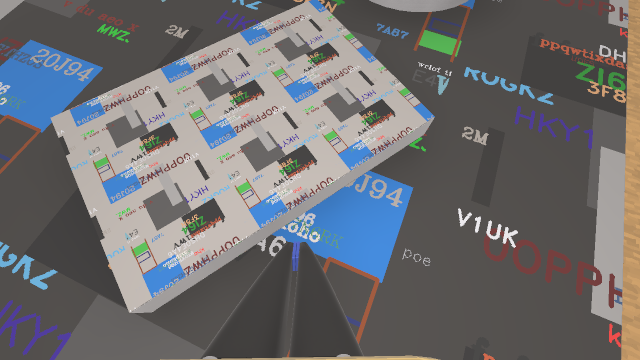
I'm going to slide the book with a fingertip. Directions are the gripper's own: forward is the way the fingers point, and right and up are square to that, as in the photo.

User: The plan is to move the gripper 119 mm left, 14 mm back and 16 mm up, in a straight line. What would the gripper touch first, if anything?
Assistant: The book

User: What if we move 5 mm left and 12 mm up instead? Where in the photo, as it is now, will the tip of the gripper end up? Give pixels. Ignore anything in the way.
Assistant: (286, 229)

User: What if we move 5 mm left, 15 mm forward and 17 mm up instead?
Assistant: (289, 207)

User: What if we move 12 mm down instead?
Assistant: (297, 266)

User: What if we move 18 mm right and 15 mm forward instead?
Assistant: (329, 233)
